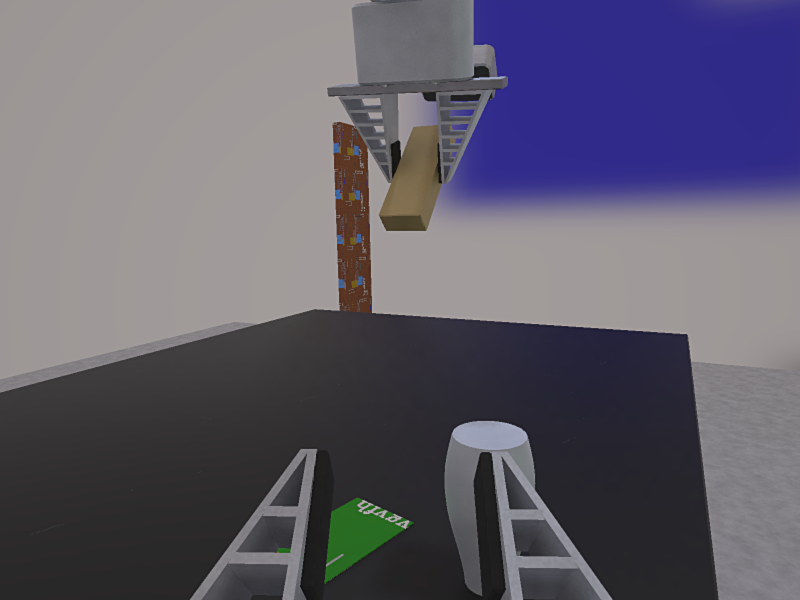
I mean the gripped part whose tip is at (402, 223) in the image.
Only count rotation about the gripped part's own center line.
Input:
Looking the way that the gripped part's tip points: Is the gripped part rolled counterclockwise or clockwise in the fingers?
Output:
Clockwise
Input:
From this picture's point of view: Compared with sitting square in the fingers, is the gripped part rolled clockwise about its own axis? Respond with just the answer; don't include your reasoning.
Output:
No
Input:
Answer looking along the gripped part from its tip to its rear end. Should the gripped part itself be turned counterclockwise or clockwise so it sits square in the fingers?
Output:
Clockwise
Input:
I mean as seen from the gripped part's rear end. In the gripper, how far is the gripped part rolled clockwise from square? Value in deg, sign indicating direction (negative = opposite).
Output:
5.8
